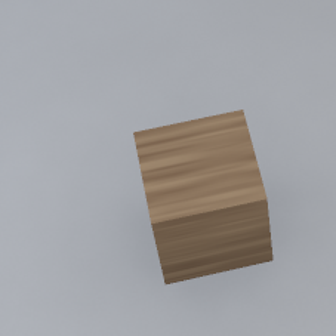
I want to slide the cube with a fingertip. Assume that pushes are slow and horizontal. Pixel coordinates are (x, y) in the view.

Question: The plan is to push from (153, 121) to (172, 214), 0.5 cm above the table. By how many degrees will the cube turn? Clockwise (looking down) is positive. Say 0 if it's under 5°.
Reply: -39
